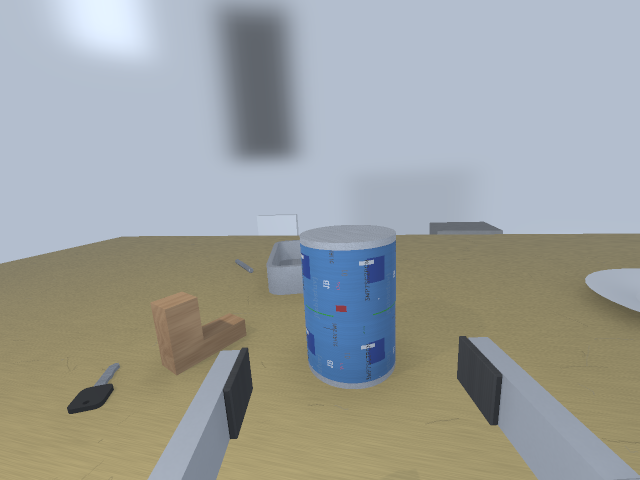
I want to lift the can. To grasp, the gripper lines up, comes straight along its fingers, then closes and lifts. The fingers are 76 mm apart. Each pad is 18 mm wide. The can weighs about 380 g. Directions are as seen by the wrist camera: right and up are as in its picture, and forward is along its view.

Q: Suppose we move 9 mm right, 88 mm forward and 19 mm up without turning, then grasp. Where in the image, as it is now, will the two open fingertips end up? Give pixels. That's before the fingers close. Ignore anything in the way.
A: (295, 281) and (406, 275)

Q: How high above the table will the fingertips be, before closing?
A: 85 mm

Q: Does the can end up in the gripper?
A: No.

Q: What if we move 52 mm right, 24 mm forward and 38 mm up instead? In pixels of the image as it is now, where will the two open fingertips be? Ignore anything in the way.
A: (379, 259) and (546, 250)

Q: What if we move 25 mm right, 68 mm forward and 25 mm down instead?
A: (319, 357) and (444, 351)

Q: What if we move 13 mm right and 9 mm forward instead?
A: (289, 357) and (478, 347)

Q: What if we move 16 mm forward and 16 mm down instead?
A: (259, 389) and (438, 379)

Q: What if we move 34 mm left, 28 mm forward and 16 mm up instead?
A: (193, 307) and (356, 298)
